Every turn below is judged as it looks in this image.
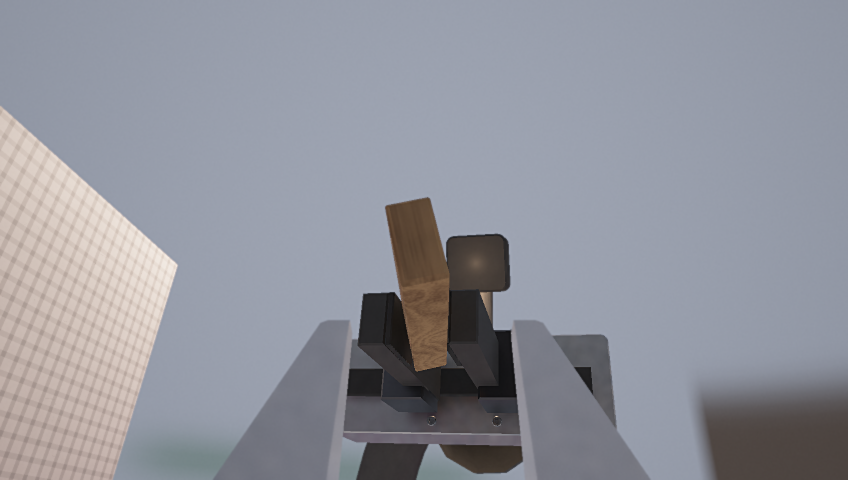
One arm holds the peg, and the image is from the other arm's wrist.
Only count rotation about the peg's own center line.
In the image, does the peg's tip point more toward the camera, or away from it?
Toward
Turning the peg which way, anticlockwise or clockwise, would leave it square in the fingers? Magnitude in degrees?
15° clockwise
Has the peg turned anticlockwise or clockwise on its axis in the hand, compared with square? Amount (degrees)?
15° anticlockwise
